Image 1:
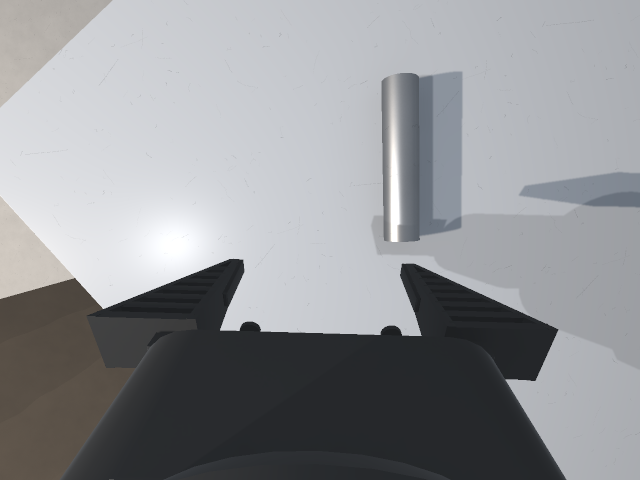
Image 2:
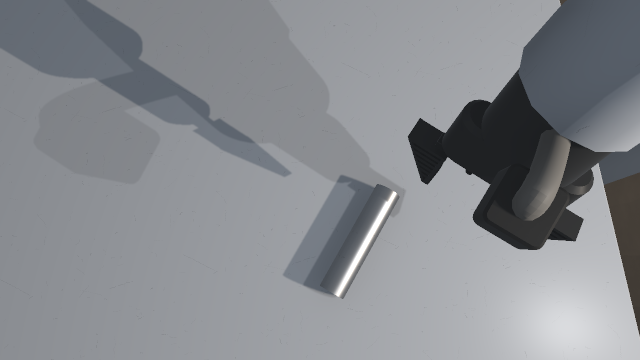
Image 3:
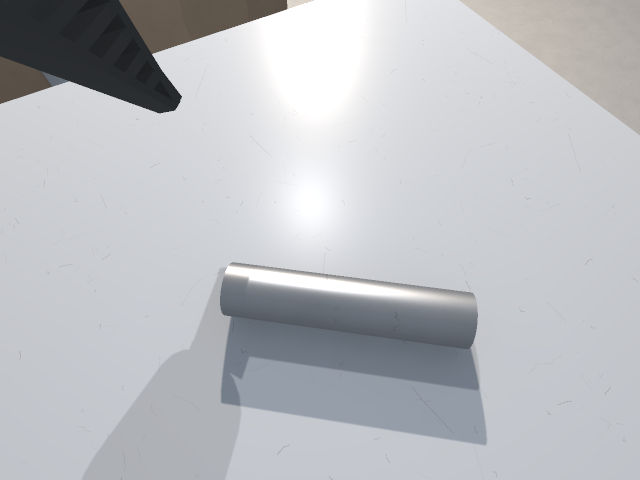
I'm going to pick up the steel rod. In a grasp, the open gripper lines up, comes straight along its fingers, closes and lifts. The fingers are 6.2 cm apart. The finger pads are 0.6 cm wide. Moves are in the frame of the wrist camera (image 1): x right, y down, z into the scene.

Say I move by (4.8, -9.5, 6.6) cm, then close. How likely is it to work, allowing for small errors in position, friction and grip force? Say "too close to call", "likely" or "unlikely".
too close to call
